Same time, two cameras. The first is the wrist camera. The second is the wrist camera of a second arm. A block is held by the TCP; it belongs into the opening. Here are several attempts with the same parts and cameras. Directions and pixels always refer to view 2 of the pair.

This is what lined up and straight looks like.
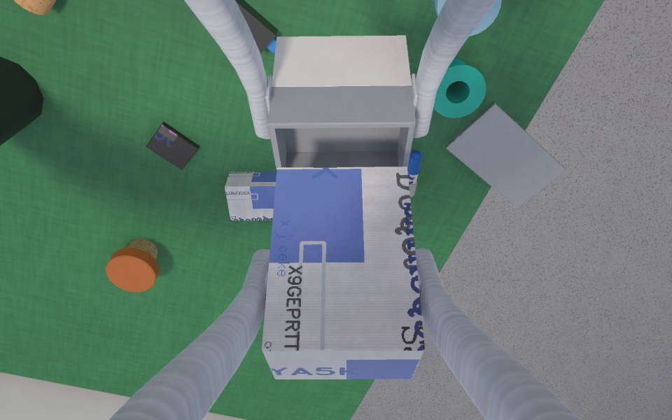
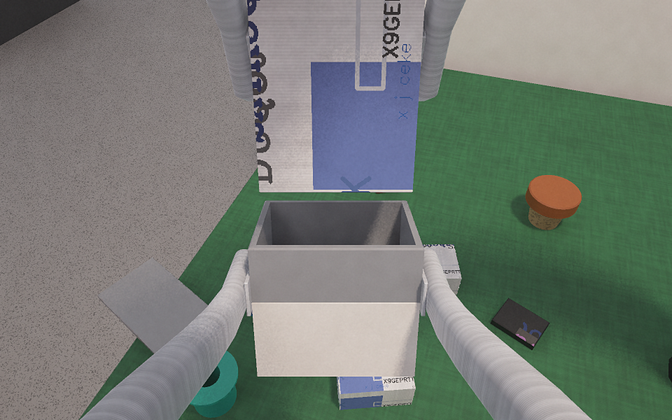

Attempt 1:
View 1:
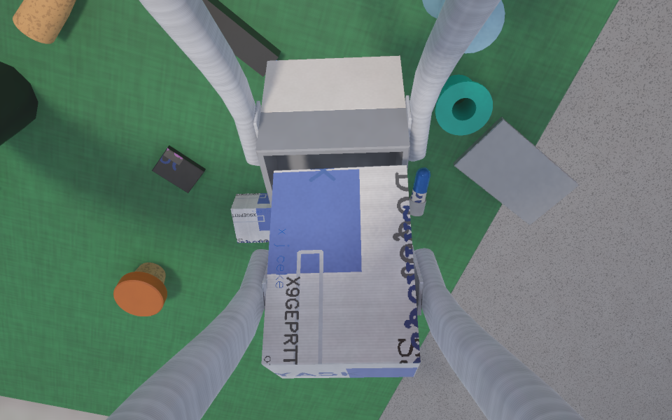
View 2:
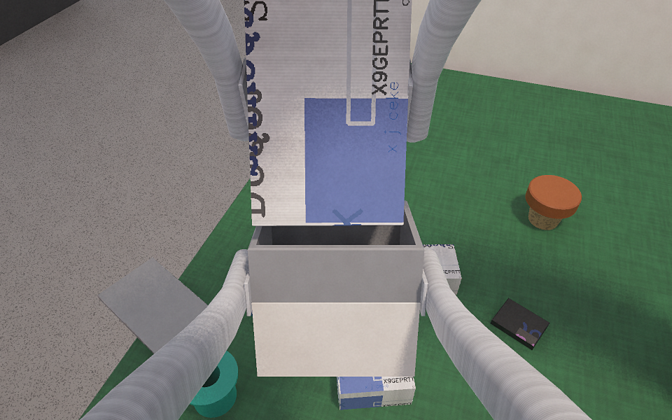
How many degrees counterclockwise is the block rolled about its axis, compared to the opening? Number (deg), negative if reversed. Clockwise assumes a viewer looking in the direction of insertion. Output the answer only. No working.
+2.1

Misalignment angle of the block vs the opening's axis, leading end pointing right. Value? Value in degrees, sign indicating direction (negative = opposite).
-0.4

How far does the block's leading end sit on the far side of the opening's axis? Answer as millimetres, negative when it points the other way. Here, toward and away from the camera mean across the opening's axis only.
-2

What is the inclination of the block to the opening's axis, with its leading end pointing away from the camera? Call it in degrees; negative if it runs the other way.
-9.4

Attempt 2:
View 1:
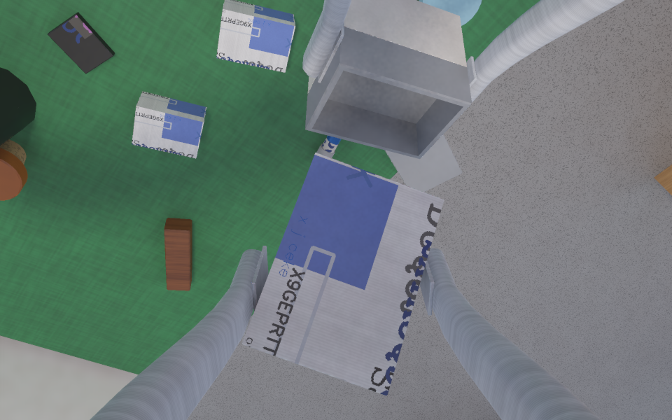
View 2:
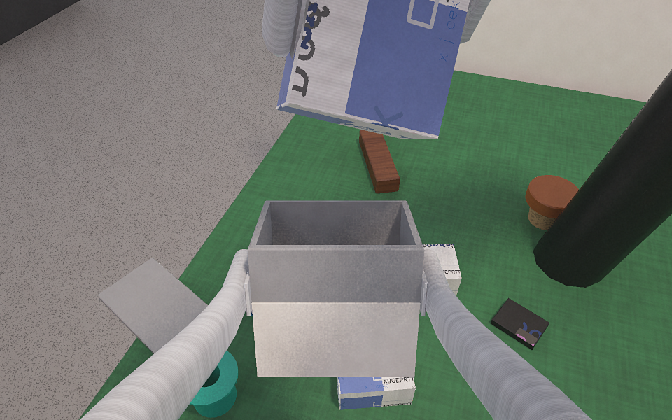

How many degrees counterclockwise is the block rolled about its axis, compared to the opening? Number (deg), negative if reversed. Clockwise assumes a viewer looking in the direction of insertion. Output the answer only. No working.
+11.8

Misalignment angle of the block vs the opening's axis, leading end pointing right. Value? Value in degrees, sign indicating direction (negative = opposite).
-11.7

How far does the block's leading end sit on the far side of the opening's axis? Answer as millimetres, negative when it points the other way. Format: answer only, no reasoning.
+2

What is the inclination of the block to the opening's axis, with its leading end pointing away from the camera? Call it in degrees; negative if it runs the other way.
-17.4

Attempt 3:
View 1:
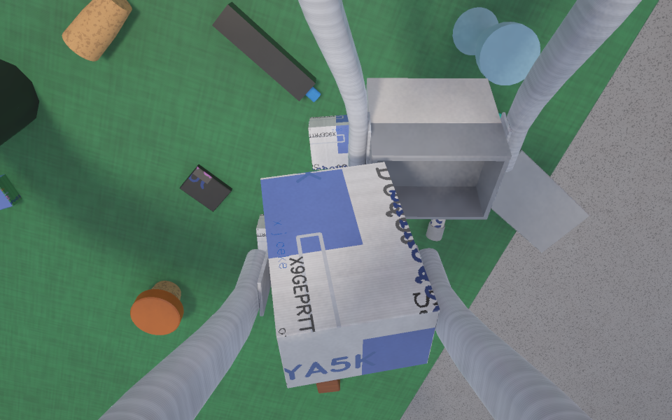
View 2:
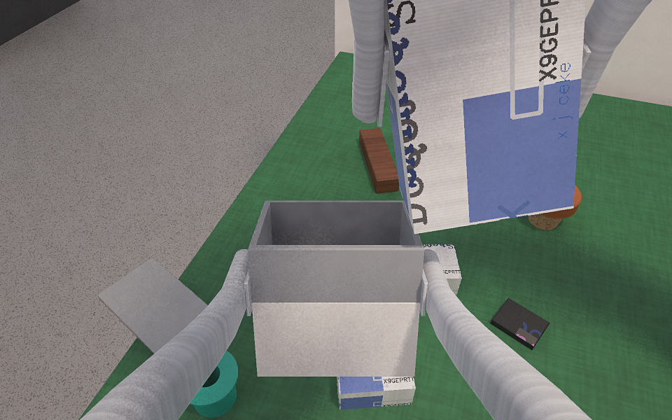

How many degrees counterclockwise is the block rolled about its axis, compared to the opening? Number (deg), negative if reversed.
+1.0

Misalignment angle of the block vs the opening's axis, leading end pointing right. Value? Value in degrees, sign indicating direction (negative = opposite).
+9.1

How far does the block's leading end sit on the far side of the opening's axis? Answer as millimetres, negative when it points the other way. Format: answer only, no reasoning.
-1

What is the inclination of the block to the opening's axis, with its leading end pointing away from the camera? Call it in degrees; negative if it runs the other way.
+7.0

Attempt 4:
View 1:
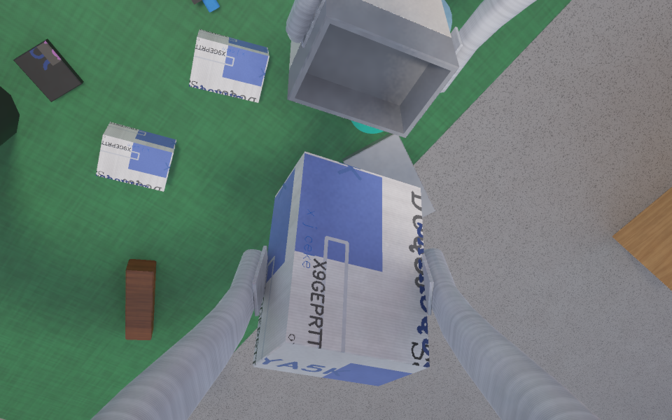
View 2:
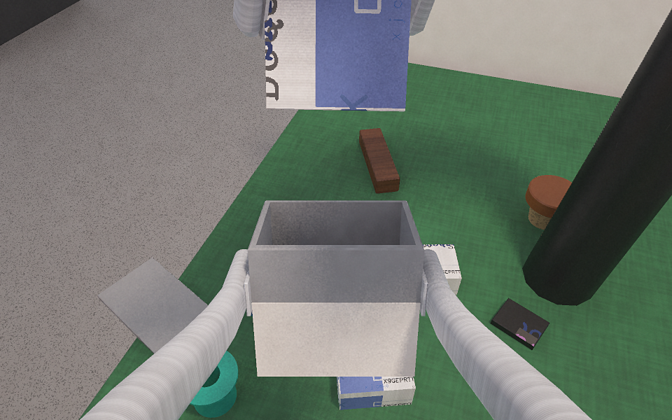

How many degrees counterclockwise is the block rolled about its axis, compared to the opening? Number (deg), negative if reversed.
-0.8

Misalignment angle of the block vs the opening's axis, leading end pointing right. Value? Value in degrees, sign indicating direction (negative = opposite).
-1.0

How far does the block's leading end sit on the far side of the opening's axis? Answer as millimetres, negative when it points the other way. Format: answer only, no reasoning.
+18

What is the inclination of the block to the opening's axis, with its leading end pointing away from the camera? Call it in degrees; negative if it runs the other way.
-6.8
